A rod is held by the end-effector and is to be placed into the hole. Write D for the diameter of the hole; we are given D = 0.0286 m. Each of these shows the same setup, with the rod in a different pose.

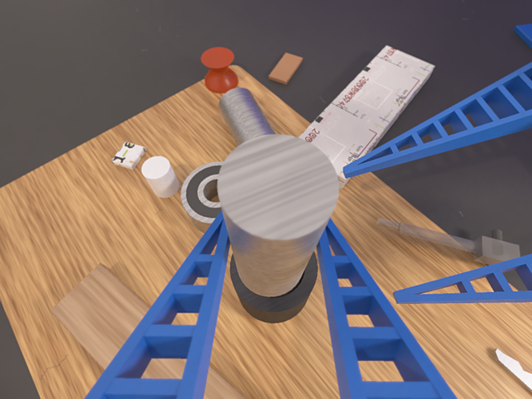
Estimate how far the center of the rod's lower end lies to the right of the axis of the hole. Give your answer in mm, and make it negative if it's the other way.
-1.5
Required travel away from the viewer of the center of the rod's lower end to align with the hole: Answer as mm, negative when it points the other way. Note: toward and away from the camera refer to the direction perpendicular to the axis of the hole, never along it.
4.6

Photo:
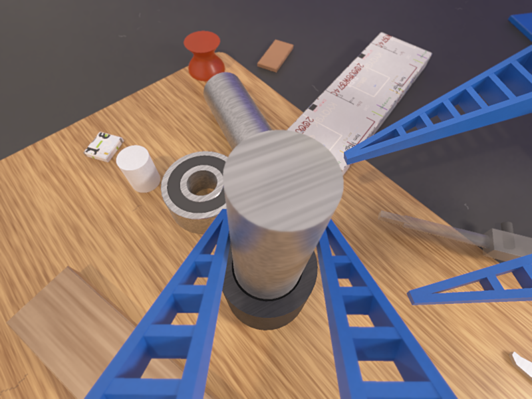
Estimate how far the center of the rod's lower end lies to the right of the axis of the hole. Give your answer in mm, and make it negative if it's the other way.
0.1
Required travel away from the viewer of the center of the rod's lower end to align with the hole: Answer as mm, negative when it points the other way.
0.6

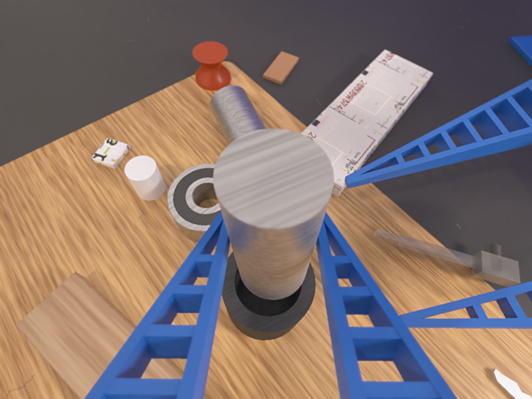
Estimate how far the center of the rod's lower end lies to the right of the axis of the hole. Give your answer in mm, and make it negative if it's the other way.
0.6
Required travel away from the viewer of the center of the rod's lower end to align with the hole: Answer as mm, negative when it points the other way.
-3.0
